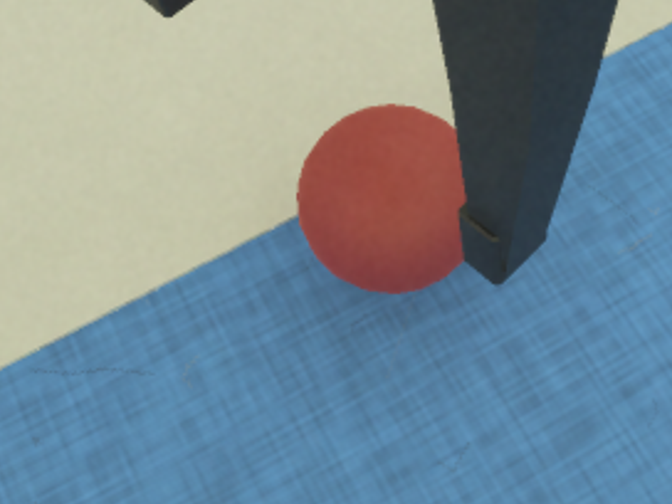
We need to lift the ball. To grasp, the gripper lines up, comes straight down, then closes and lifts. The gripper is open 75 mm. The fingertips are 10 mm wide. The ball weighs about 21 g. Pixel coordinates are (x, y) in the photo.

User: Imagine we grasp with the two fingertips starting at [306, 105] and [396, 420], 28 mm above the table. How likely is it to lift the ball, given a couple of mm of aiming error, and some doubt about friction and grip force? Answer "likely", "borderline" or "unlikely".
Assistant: borderline
